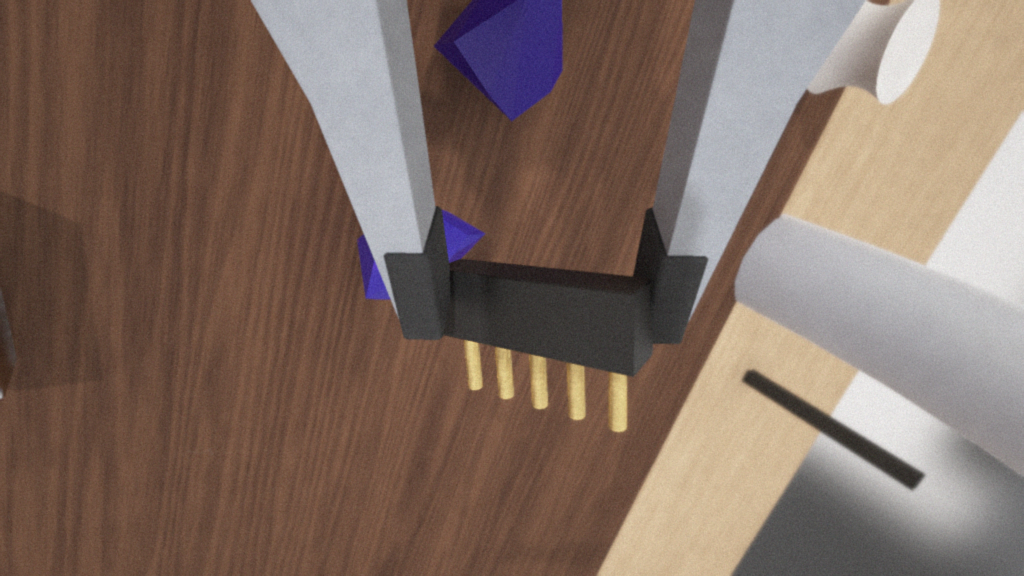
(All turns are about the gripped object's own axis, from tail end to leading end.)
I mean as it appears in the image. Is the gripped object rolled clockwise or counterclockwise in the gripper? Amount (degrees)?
Clockwise, 31.4 deg

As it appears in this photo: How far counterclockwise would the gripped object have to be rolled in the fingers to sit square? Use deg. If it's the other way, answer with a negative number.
31.4
